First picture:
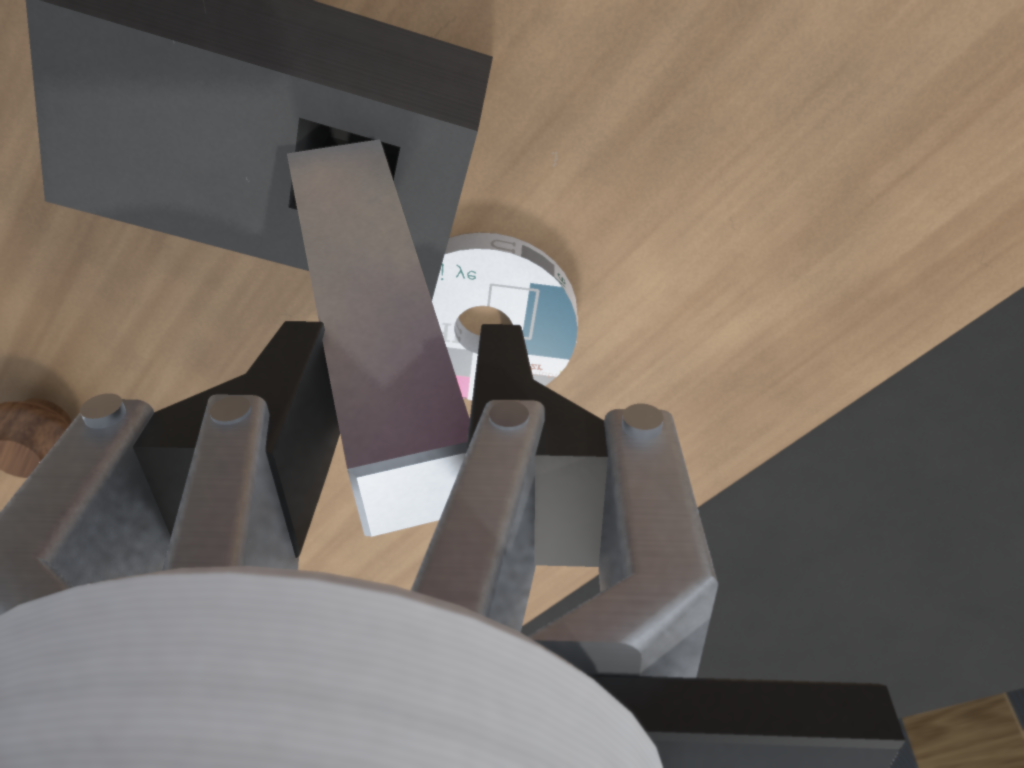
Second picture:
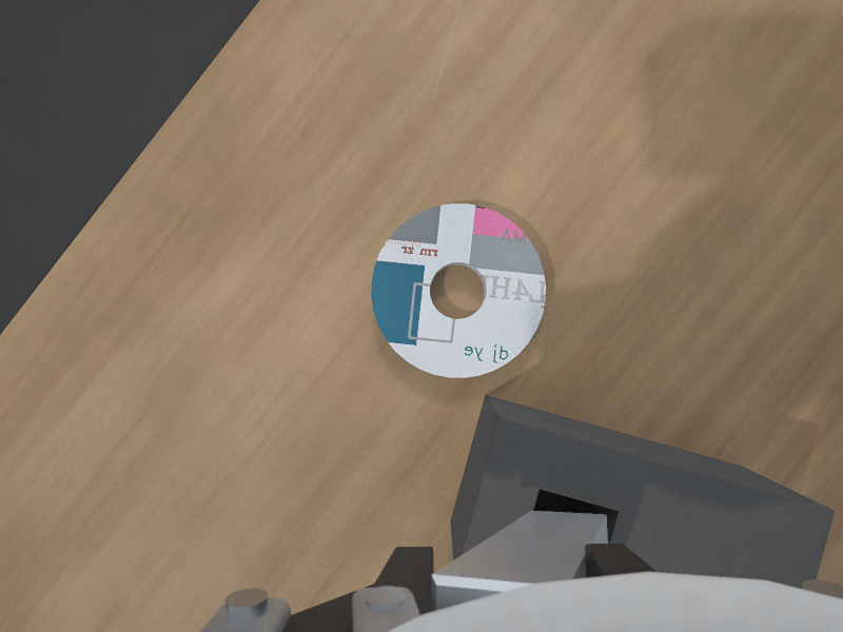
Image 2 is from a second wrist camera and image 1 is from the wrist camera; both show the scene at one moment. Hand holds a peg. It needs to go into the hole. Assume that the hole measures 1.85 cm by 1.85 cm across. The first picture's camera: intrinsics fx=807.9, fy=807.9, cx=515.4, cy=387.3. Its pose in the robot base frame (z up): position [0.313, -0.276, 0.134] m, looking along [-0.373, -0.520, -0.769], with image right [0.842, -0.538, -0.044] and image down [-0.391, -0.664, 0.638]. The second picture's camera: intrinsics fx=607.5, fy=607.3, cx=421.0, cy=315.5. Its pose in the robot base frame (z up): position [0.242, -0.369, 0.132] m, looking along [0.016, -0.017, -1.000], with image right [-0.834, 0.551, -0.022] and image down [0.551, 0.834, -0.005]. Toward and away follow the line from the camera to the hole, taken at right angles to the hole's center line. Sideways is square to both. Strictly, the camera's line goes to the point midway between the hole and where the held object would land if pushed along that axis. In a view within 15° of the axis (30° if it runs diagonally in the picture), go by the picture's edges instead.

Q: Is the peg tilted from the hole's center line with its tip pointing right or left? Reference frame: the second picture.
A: Right

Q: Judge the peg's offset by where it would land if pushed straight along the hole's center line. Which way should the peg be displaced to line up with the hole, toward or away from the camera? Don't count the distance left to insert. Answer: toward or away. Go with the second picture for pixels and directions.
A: toward

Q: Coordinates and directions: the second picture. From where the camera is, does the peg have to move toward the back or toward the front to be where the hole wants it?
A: front

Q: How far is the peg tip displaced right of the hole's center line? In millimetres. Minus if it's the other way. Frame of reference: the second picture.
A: -0.9

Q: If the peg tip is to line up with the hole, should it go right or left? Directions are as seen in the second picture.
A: Right

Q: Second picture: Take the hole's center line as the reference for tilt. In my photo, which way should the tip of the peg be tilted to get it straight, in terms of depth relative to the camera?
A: Toward the camera

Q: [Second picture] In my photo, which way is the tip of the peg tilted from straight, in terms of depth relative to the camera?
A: Away from the camera

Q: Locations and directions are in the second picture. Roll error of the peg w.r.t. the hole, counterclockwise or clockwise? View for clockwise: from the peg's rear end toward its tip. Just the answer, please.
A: Counterclockwise

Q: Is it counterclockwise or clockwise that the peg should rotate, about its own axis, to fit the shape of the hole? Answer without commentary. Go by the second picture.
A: Clockwise
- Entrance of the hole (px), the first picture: [342, 178]
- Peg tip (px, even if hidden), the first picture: [340, 182]
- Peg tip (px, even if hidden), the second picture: [570, 550]
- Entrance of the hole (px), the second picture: [568, 539]
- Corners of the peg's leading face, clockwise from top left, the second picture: [536, 514], [602, 518], [605, 588], [538, 582]
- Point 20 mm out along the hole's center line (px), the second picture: [591, 577]
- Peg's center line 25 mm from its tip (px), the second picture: [553, 574]
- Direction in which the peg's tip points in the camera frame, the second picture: [0.35, 0.18, 0.92]
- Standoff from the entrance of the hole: 3.8 mm
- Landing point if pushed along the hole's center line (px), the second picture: [566, 544]
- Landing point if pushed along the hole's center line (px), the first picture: [344, 173]

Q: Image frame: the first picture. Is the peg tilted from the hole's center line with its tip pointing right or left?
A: Left

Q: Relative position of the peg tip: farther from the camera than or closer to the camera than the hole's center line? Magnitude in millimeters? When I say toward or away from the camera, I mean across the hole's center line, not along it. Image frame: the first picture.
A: Closer, 1.1 mm
